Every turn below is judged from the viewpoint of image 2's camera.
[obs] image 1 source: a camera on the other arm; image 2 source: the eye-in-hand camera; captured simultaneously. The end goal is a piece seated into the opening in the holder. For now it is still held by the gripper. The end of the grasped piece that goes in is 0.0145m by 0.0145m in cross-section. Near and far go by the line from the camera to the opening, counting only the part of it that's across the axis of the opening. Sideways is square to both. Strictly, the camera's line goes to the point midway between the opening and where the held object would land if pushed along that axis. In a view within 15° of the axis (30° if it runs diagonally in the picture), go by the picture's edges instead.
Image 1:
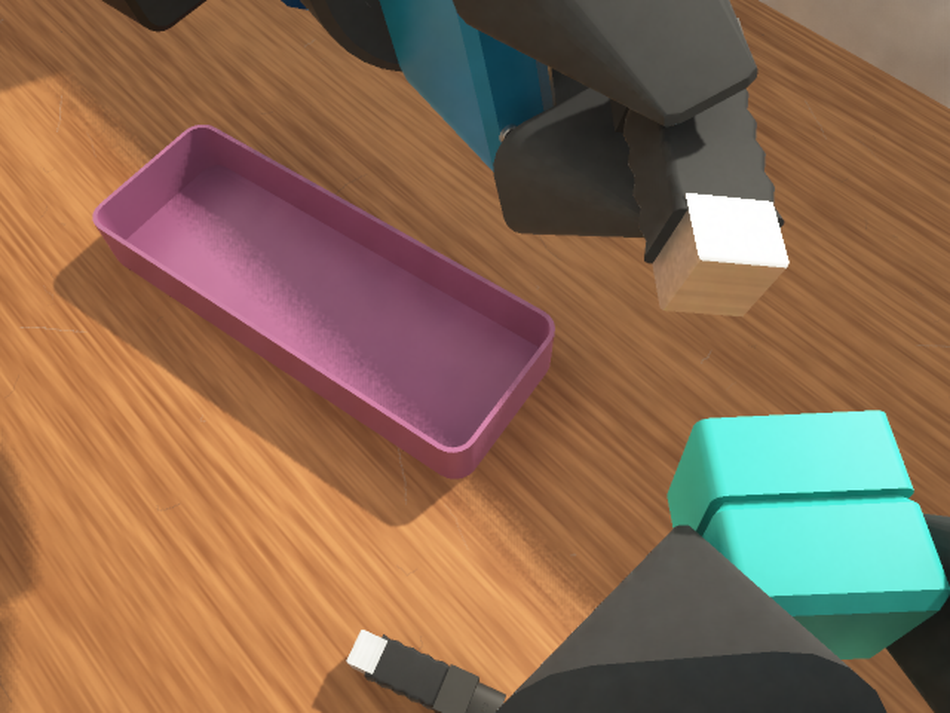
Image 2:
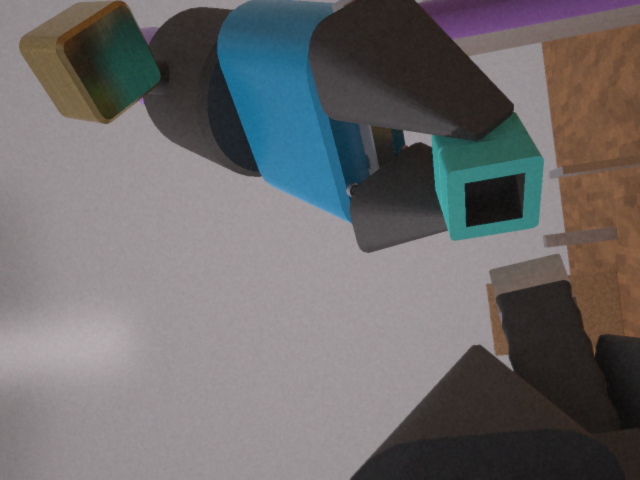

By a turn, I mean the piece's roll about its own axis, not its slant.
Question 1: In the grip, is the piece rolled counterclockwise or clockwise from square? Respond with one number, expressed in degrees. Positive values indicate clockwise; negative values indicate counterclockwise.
-22
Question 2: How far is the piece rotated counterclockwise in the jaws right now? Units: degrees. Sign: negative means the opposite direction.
+22
